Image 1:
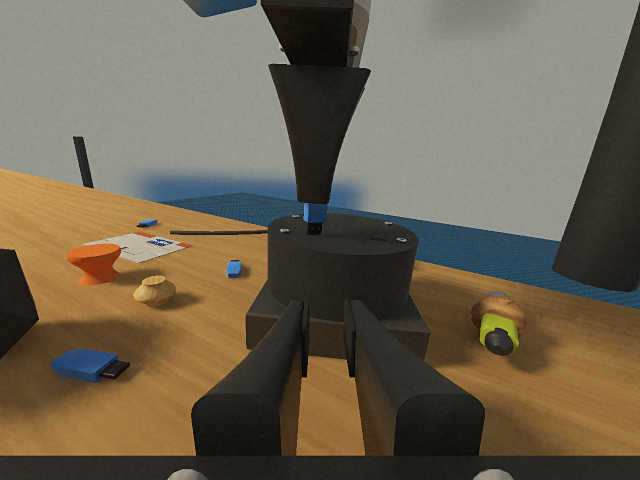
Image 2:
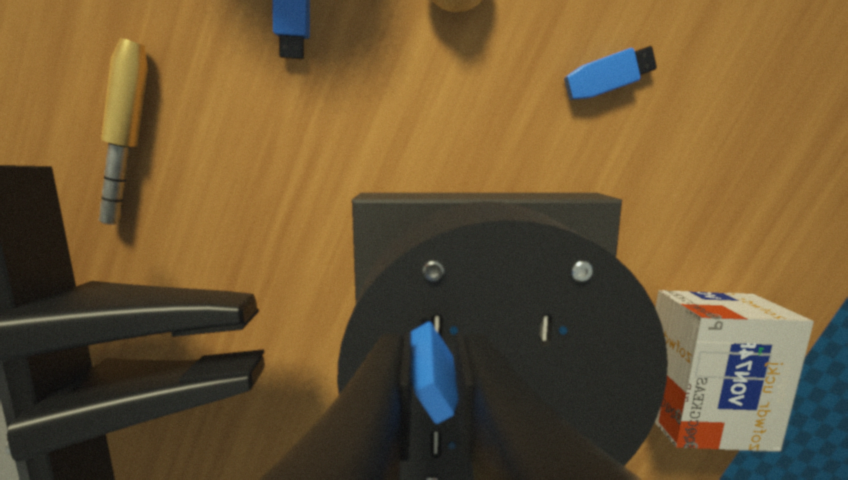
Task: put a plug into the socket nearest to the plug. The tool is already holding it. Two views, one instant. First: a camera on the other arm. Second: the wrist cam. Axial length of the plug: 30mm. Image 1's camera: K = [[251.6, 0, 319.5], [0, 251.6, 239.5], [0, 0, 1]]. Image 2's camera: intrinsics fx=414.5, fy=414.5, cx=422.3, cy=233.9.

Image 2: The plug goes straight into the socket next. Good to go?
No. Roll the plug 31 degrees clockwise, as seen from its back end. Shift the plug 1 mm right. Then guide it straight in.
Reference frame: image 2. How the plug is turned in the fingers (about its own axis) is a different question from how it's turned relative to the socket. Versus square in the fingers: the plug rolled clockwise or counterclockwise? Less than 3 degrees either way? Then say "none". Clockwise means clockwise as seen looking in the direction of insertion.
Counterclockwise
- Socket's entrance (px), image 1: x=314, y=234
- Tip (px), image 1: x=314, y=234
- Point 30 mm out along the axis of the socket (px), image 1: x=317, y=176
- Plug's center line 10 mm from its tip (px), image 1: x=315, y=215
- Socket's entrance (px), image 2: x=436, y=330
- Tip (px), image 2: x=431, y=331
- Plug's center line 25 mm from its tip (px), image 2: x=433, y=387
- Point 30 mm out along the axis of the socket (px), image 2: x=442, y=401
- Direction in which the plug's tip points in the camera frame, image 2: [0.00, -0.21, 0.98]
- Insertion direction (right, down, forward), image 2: [0.00, -0.21, 0.98]
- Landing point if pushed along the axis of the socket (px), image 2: x=431, y=330
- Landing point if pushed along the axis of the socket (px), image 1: x=314, y=235
